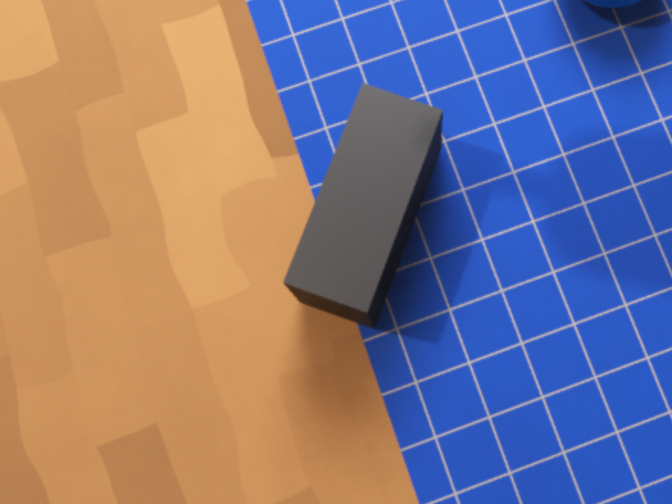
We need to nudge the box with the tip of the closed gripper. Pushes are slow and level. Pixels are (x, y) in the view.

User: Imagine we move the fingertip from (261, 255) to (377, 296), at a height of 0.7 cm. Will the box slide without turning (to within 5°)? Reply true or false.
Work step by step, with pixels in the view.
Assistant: In the view, it goes mostly right.
The center of mass is at (368, 209). Projected to the push's height, it's at (371, 219).
The push's line passes below the center of mass.
Pushing right, below the center of mass, turns it counterclockwise.
Answer: false
